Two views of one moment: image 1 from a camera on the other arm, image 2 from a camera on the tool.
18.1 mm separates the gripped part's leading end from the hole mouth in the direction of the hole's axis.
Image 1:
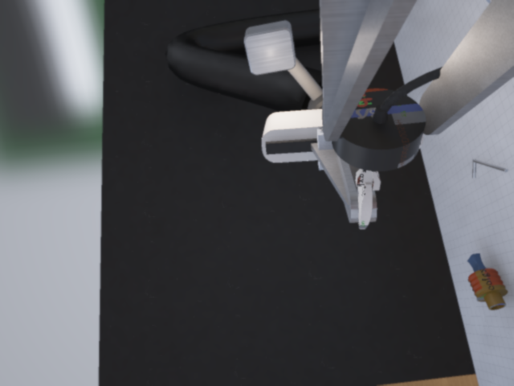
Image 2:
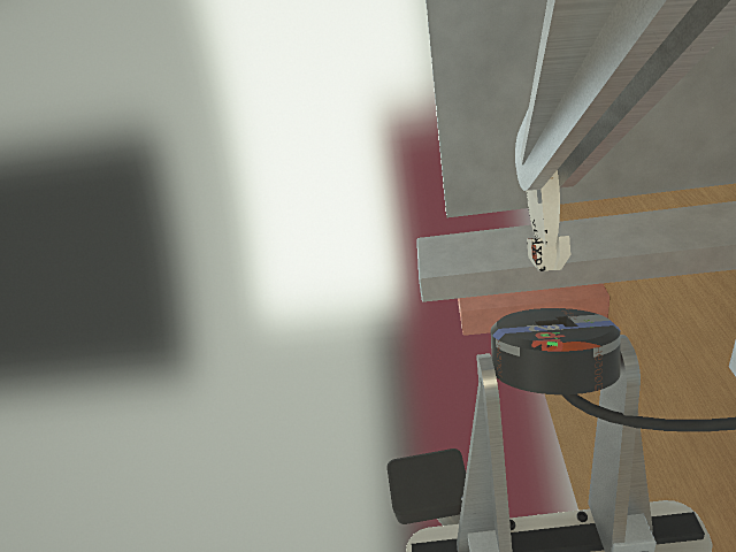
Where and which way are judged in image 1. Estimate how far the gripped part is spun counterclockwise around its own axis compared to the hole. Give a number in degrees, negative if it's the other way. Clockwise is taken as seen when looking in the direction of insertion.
3
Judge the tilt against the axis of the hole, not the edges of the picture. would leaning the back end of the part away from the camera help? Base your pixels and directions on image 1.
yes
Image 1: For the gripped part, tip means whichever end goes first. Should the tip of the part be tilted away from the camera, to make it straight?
No
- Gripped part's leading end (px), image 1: (368, 168)
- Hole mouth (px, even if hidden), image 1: (376, 143)
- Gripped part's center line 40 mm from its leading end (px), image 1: (361, 219)
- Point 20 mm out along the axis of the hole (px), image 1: (371, 171)
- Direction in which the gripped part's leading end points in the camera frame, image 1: [-0.09, -0.71, -0.70]
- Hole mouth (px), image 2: (554, 322)
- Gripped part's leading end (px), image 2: (548, 270)
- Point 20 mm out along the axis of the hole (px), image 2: (553, 263)
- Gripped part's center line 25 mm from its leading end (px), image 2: (542, 193)
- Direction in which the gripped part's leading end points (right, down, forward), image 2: [0.11, 0.99, 0.08]
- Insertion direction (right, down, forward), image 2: [0.08, 0.98, 0.20]
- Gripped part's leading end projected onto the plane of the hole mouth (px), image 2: (549, 323)
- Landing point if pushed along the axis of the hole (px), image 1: (372, 143)
